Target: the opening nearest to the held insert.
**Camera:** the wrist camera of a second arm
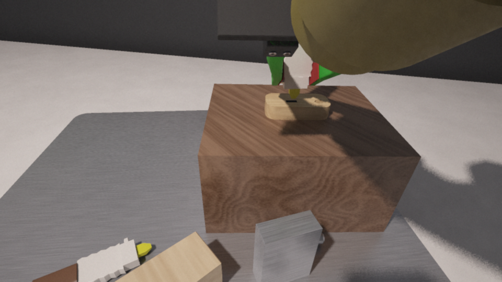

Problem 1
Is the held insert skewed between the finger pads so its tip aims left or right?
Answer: Right
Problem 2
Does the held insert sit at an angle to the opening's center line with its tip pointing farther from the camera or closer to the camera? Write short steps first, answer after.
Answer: If it were straight, the held insert would be seen about 66° from end-on
It's seen about 61° from end-on
Its rear end leans 66 - 61 = 5° closer to the camera, so its tip points farther from the camera
Final answer: Farther
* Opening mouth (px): (291, 101)
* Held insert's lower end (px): (293, 98)
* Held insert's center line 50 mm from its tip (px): (299, 48)
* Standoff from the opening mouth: 2.5 mm
